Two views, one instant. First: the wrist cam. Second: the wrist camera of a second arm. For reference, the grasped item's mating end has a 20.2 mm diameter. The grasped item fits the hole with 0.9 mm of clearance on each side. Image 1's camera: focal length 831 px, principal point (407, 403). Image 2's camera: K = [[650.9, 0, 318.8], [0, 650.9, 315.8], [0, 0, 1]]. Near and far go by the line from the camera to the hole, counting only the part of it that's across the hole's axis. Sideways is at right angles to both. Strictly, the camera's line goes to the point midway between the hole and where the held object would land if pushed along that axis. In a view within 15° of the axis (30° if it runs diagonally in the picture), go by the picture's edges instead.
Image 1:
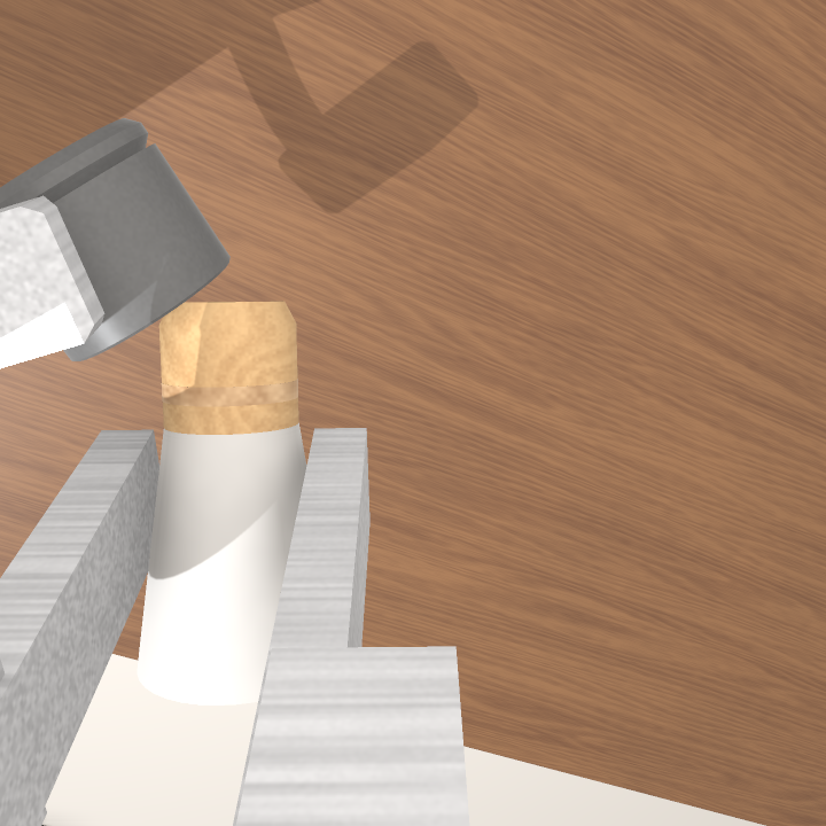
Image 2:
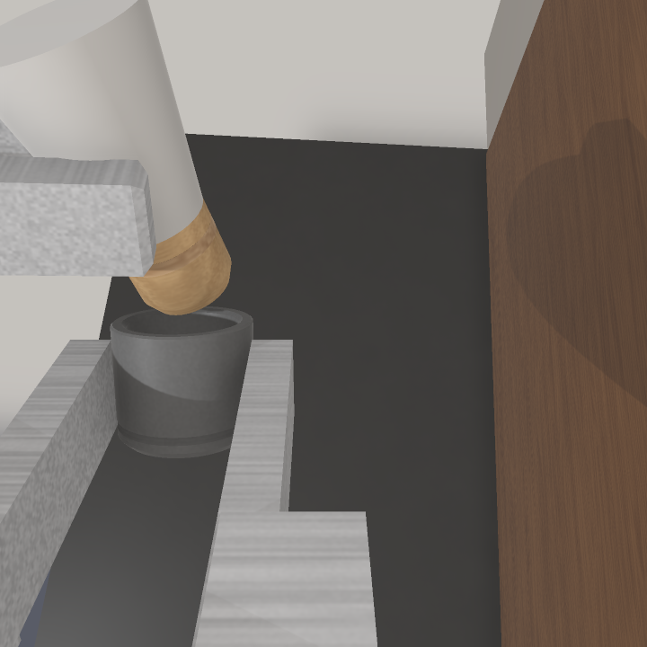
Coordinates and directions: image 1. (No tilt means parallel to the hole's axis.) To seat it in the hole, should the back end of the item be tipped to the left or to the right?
right
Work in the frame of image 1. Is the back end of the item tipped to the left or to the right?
left
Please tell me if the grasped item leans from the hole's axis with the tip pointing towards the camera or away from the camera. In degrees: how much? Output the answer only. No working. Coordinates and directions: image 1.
8° away
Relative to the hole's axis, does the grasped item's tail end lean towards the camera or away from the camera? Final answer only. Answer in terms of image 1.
towards
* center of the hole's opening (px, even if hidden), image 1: (152, 308)
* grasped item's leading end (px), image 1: (227, 301)
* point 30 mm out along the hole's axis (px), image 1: (263, 461)
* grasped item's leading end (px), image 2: (192, 287)
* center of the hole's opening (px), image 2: (183, 319)
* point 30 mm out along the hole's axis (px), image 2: (175, 165)
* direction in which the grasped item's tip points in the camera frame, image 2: [0.27, 0.71, 0.65]
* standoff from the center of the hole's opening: 5 mm
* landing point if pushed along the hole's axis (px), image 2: (193, 309)
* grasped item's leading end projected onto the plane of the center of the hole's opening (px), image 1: (209, 274)
